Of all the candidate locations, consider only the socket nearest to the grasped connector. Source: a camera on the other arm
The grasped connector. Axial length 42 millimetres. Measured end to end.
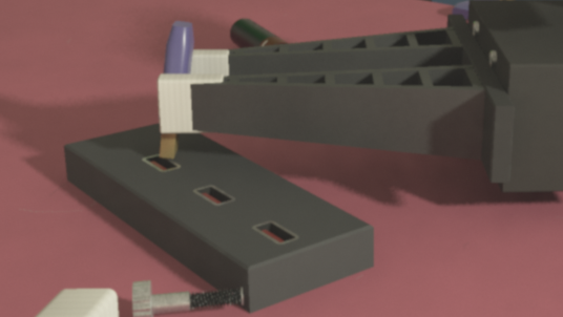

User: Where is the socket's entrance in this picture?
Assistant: (161, 163)
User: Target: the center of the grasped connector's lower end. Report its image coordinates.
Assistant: (168, 153)
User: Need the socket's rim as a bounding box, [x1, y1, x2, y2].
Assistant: [144, 155, 178, 170]
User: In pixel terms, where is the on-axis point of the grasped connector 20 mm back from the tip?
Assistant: (175, 93)
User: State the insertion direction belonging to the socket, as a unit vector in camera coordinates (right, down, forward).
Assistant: [-0.02, 0.95, 0.32]
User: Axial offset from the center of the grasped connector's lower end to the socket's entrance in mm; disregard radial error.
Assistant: 1.1 mm
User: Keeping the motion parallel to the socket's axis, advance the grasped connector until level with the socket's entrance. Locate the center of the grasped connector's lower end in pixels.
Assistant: (168, 156)
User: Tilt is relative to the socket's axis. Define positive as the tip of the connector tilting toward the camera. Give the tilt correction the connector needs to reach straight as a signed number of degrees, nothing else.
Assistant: -5
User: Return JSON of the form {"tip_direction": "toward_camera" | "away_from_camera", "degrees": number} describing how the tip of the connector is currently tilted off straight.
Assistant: {"tip_direction": "toward_camera", "degrees": 5}
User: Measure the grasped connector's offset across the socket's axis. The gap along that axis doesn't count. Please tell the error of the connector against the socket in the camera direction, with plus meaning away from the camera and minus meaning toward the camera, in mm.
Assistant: +5.0 mm
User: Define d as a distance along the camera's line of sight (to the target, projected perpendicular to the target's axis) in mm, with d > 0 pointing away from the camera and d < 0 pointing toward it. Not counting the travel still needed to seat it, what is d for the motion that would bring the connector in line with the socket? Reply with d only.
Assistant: -5.0
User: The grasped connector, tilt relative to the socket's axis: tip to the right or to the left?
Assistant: Left
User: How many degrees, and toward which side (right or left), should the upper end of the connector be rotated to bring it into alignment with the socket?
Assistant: 9° to the left
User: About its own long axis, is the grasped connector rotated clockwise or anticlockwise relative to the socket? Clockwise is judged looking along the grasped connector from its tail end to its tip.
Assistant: Clockwise
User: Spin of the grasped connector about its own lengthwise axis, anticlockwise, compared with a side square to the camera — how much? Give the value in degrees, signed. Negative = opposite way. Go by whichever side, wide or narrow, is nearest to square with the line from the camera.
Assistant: -5
